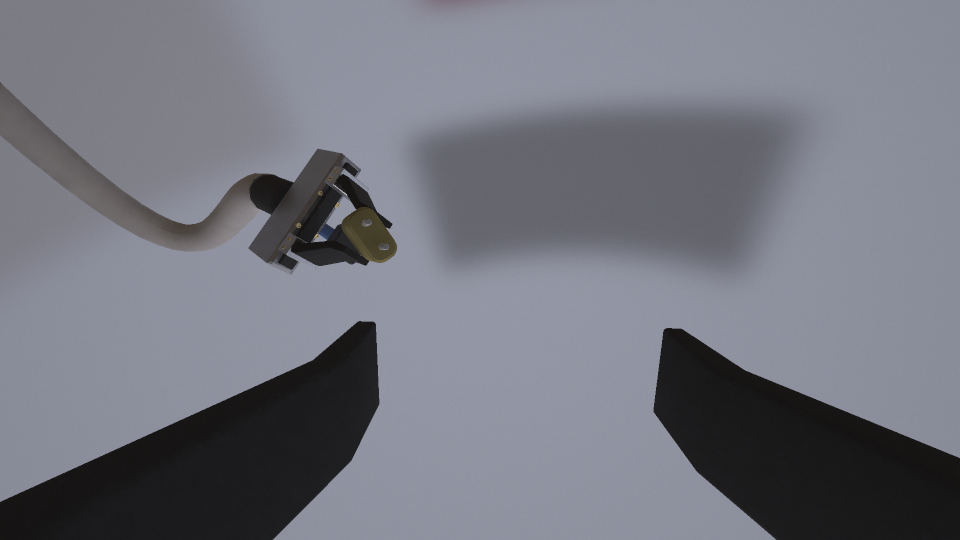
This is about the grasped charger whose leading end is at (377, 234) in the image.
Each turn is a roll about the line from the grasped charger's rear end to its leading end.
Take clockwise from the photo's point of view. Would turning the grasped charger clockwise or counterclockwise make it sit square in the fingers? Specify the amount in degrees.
22.7° counterclockwise
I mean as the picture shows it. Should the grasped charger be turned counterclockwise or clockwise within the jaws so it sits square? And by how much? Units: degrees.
22.7° counterclockwise
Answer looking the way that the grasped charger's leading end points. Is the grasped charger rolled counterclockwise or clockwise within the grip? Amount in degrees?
22.7° counterclockwise
